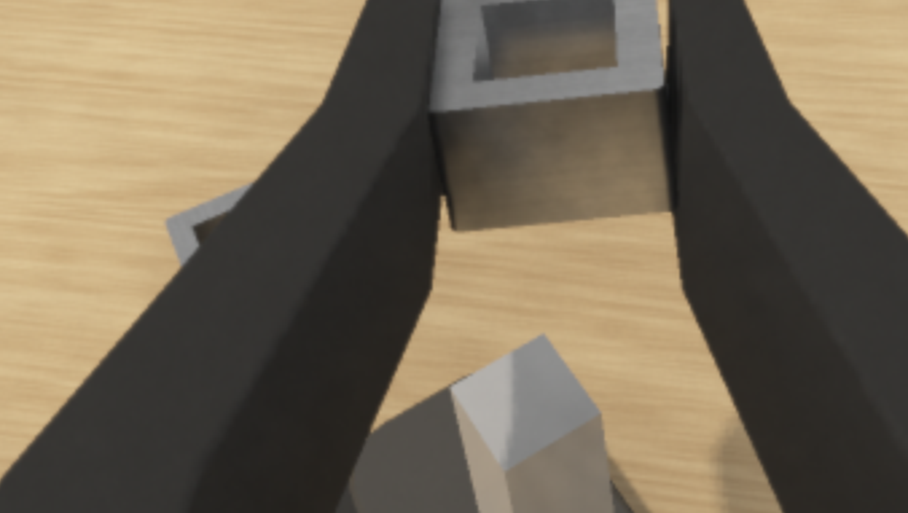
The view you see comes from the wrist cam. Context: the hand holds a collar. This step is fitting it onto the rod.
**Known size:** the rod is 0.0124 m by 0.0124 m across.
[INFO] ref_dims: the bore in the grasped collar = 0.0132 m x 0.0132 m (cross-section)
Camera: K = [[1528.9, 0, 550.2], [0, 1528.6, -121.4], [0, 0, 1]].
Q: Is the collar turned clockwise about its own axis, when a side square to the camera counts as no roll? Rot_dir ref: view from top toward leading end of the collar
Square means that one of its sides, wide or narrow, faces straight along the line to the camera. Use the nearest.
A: Yes
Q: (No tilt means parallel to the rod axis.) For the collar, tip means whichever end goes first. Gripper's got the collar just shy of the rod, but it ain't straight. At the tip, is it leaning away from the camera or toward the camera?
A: Toward
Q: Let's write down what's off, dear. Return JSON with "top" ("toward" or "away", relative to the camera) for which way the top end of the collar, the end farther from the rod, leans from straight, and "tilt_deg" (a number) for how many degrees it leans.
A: {"top": "away", "tilt_deg": 12}
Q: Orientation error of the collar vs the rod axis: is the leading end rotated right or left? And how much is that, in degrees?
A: Right, 1°
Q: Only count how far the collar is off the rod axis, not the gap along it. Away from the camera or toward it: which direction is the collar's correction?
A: Toward the camera.
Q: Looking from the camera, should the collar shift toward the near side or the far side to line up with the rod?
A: Near side
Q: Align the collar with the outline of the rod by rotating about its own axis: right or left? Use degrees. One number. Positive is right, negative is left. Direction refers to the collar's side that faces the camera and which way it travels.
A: 31
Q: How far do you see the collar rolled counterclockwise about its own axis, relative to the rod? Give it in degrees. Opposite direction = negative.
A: -31
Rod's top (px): [524, 399]
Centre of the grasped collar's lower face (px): [564, 153]
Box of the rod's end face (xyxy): [449, 333, 601, 471]
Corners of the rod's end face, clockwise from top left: [449, 387], [543, 333], [601, 412], [504, 471]
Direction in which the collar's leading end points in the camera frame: [0.13, 0.88, 0.45]
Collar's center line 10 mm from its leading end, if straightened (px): [555, 83]
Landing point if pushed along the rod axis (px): [592, 363]
